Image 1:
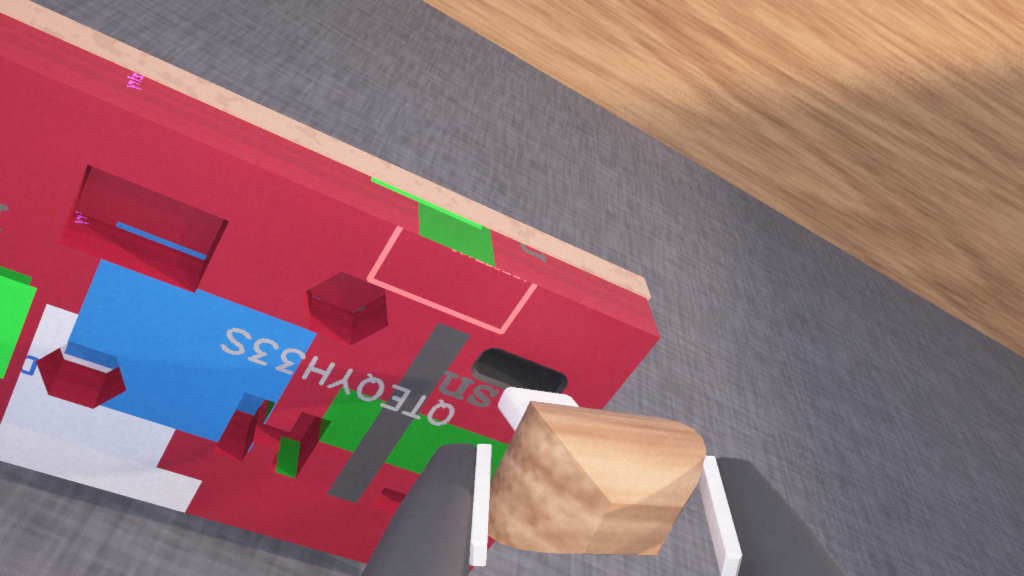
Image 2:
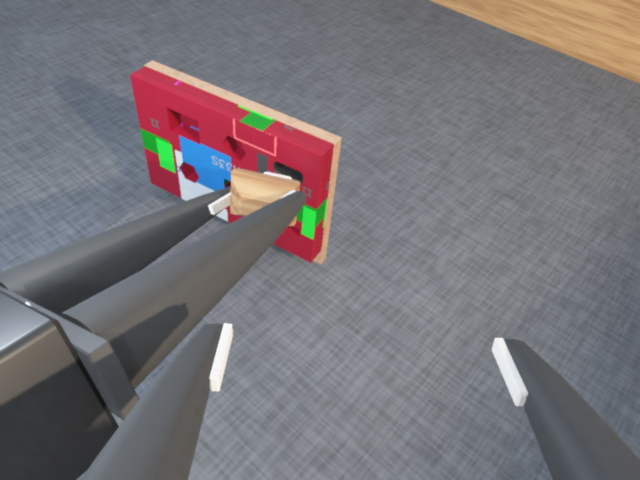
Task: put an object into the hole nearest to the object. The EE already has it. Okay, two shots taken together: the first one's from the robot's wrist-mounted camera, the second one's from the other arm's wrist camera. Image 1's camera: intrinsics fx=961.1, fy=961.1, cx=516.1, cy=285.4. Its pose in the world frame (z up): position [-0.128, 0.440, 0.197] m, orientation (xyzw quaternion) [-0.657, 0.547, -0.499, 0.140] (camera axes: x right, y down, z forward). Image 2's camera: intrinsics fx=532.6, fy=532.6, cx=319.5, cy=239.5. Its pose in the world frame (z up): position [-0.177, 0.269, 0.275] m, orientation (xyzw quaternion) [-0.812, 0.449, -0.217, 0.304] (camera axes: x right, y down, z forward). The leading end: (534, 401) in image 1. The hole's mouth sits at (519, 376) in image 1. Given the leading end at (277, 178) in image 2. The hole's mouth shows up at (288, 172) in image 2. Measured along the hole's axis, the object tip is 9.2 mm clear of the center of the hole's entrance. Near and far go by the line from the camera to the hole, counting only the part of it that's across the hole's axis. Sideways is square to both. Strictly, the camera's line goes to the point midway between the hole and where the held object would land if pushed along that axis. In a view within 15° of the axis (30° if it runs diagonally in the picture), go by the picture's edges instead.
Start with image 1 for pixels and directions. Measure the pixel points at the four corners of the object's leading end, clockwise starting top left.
(506, 386), (570, 395), (560, 414), (496, 406)

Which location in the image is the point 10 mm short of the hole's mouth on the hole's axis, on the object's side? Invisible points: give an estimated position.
(525, 416)

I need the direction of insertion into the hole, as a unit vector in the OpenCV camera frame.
[-0.10, -0.58, 0.81]

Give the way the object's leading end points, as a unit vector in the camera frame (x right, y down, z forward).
[-0.43, -0.48, 0.77]

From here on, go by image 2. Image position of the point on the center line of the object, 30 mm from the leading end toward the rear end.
(257, 207)

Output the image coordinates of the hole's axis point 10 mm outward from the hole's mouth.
(276, 183)

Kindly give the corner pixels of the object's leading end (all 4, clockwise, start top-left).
(264, 171), (291, 177), (290, 184), (264, 179)

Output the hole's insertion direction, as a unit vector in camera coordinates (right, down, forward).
[0.50, -0.60, 0.62]

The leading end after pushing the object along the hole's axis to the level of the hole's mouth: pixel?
(288, 168)

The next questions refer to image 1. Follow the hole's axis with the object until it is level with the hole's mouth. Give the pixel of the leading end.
(528, 364)

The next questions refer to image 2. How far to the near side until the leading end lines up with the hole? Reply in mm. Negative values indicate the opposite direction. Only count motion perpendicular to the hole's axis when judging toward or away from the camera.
-2.4

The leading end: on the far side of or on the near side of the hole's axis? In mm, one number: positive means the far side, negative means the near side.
-2.4

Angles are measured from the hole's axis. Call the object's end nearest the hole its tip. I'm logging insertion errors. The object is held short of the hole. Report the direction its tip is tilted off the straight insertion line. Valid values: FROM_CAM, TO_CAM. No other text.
FROM_CAM

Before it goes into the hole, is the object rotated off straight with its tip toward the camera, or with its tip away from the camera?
It's rotated with its tip away from the camera.

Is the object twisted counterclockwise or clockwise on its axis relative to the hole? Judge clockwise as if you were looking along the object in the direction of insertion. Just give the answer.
Counterclockwise

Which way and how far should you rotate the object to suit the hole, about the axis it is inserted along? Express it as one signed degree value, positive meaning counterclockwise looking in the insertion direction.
-3°

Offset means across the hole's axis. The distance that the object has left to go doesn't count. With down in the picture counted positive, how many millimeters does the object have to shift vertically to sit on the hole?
1.5 mm

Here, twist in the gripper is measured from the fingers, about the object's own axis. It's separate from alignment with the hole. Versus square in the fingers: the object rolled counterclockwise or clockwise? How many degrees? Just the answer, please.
Clockwise, 22°

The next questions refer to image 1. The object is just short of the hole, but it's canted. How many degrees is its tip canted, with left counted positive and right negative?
+20°

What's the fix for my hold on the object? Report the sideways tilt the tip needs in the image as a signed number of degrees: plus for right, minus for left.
20°
